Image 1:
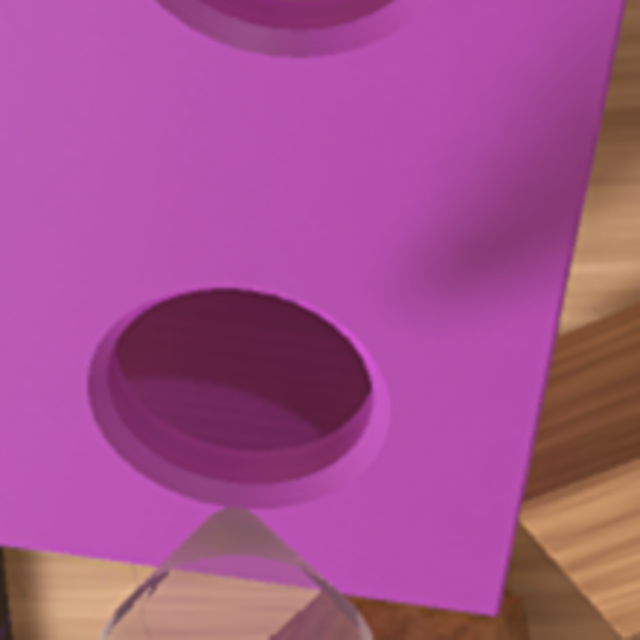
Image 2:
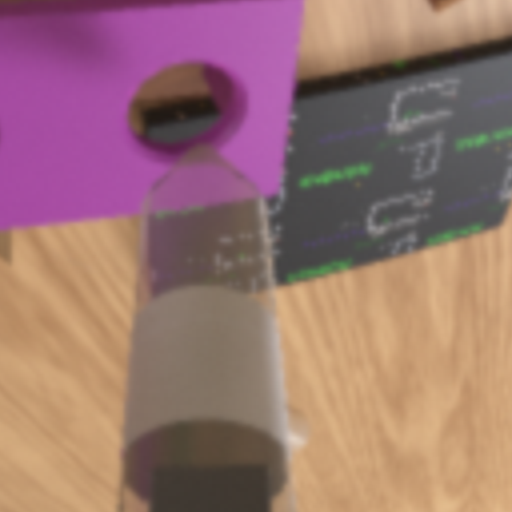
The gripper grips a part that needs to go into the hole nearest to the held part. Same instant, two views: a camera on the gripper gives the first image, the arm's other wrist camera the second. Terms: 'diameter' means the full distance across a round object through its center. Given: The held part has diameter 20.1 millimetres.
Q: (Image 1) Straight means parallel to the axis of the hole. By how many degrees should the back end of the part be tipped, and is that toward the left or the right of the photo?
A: 5°, toward the left.
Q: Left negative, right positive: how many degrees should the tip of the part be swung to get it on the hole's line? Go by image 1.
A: 5°
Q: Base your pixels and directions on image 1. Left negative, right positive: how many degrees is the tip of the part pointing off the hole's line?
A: -5°
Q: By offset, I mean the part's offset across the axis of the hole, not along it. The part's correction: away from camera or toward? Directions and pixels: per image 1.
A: Away from the camera.
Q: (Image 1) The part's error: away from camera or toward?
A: Toward the camera.
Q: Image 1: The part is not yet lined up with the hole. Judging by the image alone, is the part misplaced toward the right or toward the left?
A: Toward the right
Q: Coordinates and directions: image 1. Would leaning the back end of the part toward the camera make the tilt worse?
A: Yes
